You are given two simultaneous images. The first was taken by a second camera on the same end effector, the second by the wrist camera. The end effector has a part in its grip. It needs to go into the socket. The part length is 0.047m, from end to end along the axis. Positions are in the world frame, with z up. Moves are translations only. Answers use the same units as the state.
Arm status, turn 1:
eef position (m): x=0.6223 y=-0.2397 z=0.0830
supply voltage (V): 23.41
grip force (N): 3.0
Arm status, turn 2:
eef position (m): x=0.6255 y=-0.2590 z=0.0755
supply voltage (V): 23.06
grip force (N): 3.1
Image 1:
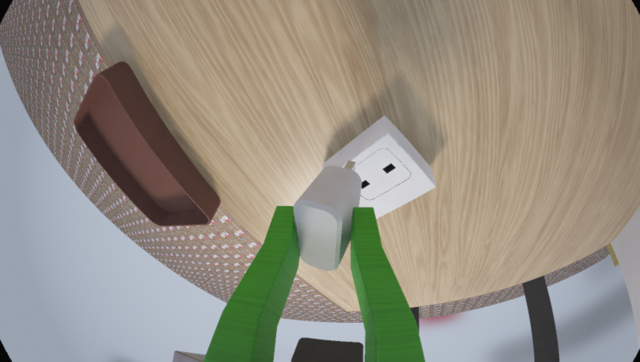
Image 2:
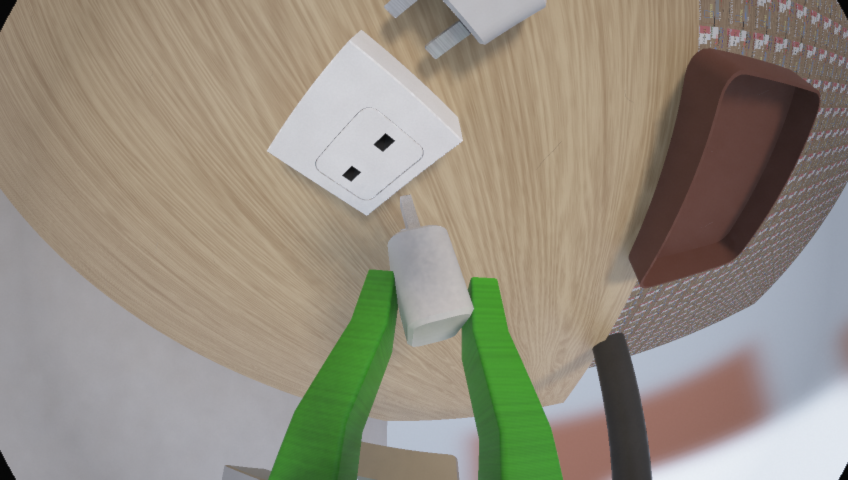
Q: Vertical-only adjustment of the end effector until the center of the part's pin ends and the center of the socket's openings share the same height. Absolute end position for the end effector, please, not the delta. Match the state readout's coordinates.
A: x=0.6255 y=-0.2590 z=0.0545
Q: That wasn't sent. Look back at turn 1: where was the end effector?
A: x=0.6223 y=-0.2397 z=0.0830
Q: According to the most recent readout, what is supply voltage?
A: 23.06 V
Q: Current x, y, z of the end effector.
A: x=0.6255 y=-0.2590 z=0.0755
